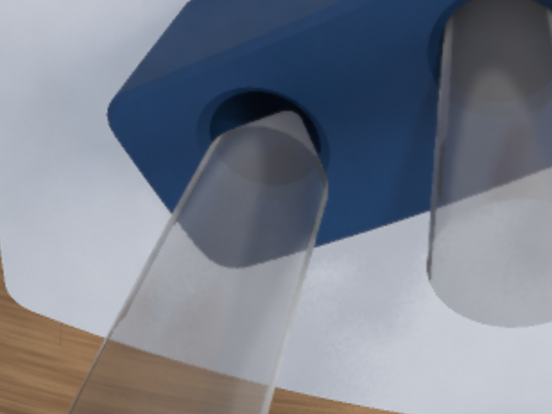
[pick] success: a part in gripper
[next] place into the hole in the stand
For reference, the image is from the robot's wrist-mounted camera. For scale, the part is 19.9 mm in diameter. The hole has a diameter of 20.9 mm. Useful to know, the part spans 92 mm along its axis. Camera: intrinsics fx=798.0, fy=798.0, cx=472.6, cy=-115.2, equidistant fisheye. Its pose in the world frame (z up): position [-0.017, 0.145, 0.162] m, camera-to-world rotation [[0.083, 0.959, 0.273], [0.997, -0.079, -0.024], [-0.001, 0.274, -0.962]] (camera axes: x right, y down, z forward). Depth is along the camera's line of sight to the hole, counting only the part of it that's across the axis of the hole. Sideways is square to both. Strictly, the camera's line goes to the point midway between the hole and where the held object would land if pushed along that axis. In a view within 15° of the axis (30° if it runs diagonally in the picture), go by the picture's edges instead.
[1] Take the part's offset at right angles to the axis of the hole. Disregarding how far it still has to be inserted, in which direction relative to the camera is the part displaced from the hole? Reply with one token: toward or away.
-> toward

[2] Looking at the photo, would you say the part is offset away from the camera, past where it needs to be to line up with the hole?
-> No

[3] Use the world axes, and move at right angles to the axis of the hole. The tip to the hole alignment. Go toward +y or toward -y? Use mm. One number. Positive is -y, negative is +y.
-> 6.5

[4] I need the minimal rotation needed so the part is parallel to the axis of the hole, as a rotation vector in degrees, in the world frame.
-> [0, 2, 0]

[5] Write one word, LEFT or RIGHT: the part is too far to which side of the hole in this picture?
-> RIGHT

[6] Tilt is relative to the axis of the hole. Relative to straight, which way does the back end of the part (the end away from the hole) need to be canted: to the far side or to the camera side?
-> Far side

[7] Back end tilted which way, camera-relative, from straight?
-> Toward the camera.

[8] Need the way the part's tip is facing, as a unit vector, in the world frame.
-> [0.04, 0.00, -1.00]

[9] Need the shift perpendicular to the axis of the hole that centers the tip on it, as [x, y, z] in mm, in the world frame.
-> [5.8, -6.5, 0.0]

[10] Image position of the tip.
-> [288, 123]

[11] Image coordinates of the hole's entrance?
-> [262, 146]

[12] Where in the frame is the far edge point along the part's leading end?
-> [284, 133]

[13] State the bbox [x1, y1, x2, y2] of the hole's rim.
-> [206, 97, 318, 191]

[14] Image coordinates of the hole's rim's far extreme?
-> [246, 186]

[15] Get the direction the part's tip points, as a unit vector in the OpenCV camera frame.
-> [0.01, -0.23, 0.97]

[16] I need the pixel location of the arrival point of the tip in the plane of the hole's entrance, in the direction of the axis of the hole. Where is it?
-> [290, 118]

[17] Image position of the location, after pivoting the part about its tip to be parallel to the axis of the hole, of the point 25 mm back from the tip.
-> [255, 212]
